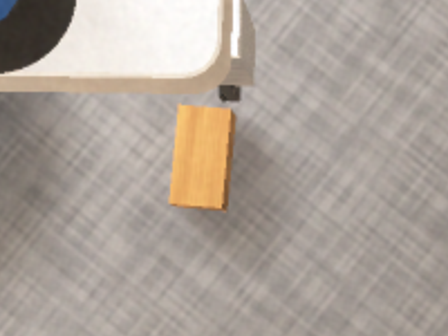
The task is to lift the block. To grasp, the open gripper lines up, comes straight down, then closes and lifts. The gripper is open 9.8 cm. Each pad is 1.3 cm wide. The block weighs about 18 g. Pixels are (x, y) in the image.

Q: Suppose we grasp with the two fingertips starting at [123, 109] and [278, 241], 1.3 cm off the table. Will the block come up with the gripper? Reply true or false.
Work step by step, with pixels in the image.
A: Way in: clear.
The fingers overlap it by 1.2 cm from their tips.
Width at the pads: 3.8 cm
Once gripped, the pads press on it head-on.
Weight: about 18 g
Center of mass: [203, 159], 0.8 cm horizontally from the middle of where it's gripped
The pads can hold that.
Answer: true
